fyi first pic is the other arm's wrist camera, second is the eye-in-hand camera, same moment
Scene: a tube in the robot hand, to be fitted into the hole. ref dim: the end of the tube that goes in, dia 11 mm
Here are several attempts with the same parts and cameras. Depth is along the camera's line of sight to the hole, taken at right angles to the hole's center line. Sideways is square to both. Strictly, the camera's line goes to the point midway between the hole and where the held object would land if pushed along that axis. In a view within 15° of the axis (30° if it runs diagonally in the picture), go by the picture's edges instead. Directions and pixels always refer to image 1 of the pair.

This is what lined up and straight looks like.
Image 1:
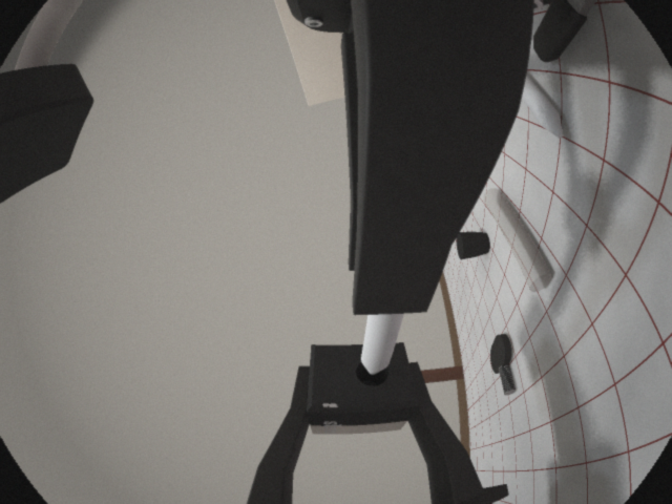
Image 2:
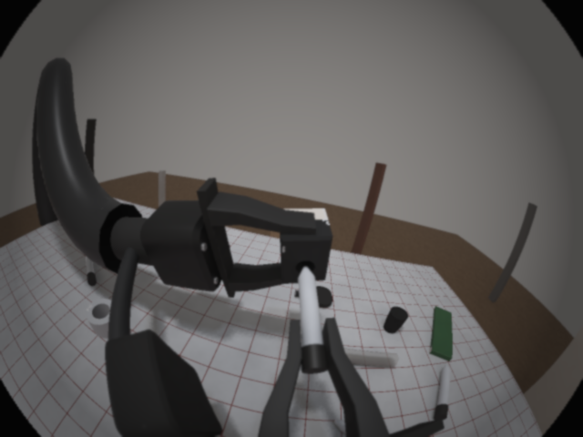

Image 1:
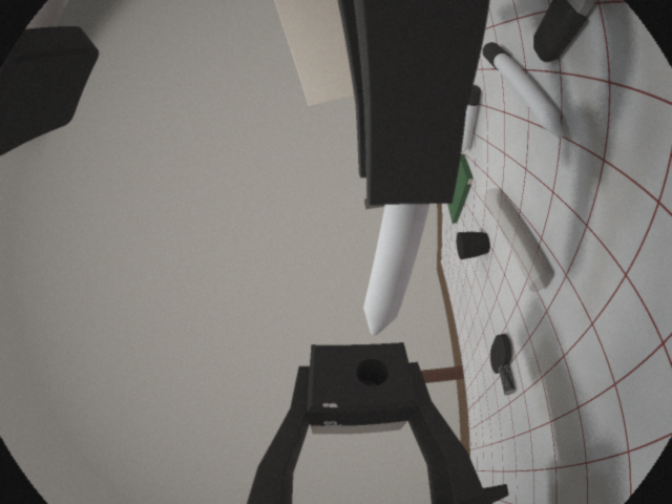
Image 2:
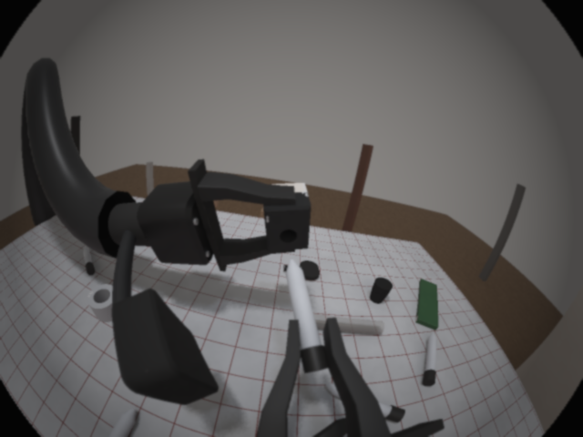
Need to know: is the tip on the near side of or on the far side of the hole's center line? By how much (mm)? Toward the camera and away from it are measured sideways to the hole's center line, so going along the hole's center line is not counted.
Near side, 0.8 mm

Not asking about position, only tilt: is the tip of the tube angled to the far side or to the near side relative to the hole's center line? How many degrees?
Near side, 7°

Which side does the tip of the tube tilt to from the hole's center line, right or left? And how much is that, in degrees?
Left, 4°

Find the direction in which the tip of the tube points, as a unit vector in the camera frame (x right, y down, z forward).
[-0.12, 0.90, 0.43]

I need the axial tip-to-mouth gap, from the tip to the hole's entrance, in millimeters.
26.6 mm

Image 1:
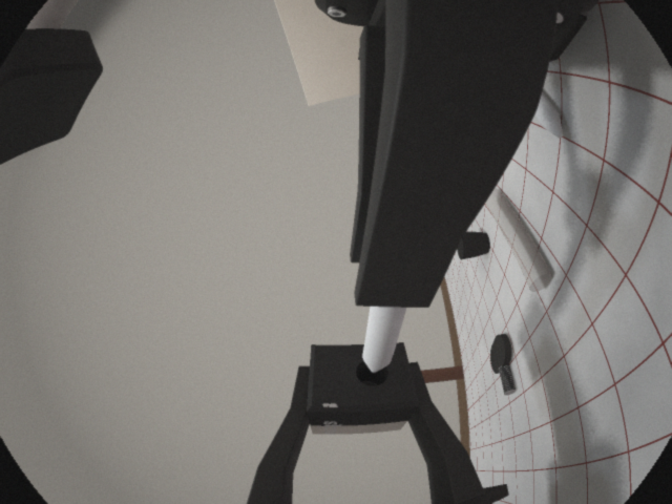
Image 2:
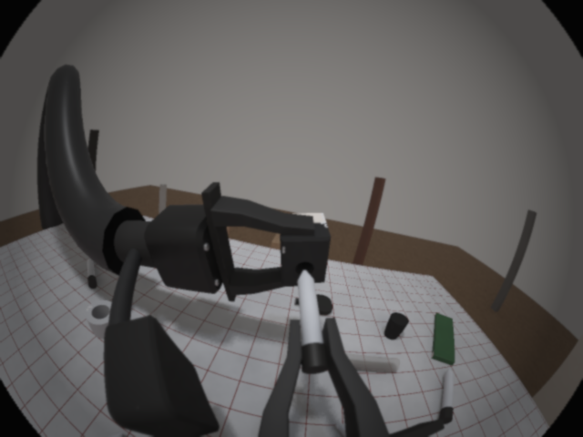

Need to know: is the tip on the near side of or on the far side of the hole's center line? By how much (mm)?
Near side, 0.2 mm

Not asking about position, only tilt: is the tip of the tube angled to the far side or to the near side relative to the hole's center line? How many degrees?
0°

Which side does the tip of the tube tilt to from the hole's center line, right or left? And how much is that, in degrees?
0°

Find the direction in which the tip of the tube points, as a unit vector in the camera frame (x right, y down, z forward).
[-0.01, 0.86, 0.51]

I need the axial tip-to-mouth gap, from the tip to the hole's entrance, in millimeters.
2.6 mm

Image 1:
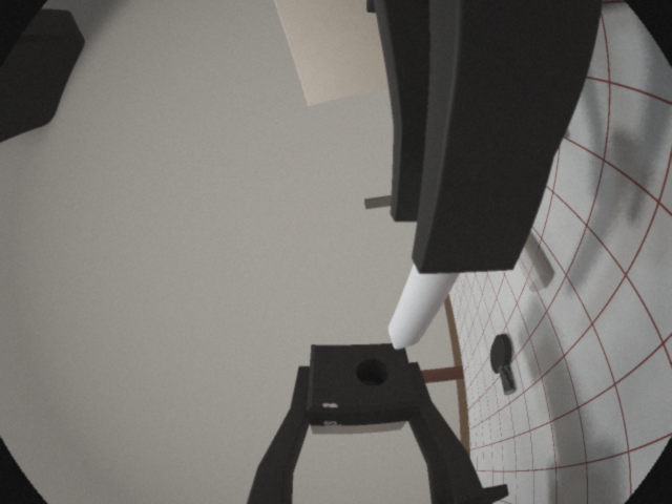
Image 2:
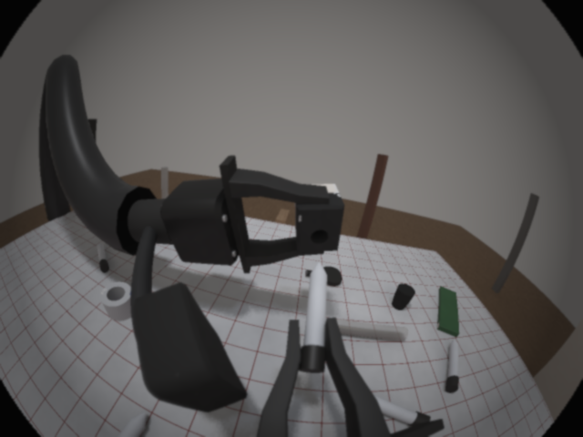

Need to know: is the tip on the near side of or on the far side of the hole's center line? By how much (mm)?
Near side, 0.5 mm

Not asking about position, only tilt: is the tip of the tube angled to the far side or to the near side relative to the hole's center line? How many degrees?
Far side, 7°

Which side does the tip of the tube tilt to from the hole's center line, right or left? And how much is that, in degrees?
Left, 6°

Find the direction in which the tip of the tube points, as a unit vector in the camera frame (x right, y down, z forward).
[-0.07, 0.77, 0.64]

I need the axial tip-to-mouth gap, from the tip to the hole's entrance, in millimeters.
22.0 mm

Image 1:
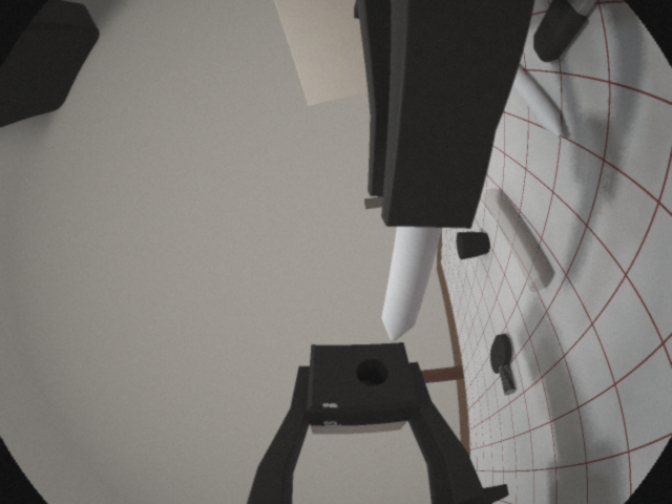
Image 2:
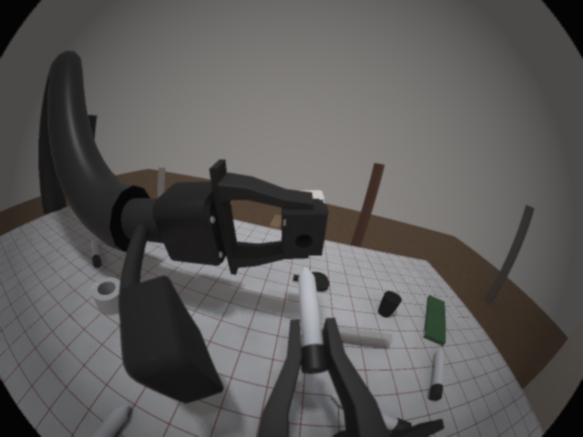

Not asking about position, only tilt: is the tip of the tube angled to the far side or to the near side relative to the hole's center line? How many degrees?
0°

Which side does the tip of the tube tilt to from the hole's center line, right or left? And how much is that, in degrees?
0°

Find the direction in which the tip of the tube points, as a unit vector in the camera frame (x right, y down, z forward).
[-0.01, 0.86, 0.51]

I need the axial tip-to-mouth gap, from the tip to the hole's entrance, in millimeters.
23.4 mm
